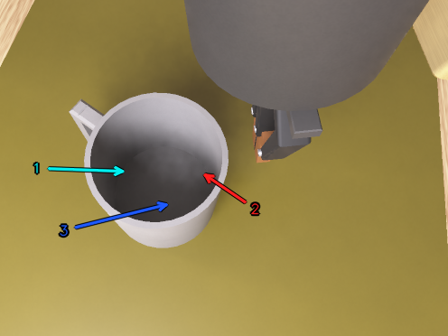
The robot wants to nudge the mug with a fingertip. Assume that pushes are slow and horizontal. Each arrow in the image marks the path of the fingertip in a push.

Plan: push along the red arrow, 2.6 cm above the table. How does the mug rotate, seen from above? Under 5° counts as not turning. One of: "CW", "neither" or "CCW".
CCW

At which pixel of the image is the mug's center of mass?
(154, 175)

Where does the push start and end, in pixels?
From (245, 202) to (205, 175)
